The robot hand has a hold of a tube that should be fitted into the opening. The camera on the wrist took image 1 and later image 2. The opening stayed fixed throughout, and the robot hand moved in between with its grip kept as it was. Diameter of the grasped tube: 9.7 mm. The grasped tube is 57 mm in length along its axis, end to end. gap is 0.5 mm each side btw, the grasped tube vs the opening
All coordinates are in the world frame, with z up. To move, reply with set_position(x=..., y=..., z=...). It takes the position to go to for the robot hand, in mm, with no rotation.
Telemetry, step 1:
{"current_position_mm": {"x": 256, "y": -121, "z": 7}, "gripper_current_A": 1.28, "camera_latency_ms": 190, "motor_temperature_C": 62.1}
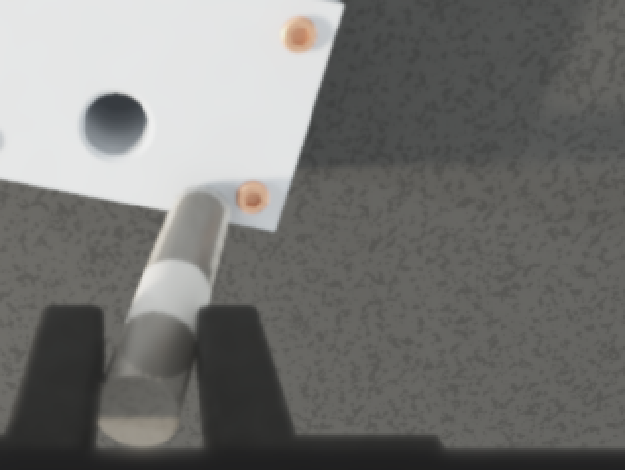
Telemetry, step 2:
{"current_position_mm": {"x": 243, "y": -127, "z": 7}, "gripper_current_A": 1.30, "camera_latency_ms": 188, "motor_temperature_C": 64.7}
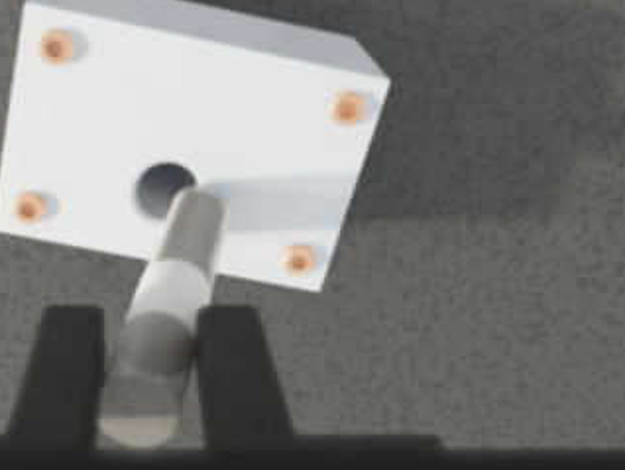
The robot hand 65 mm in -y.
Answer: set_position(x=243, y=-192, z=7)
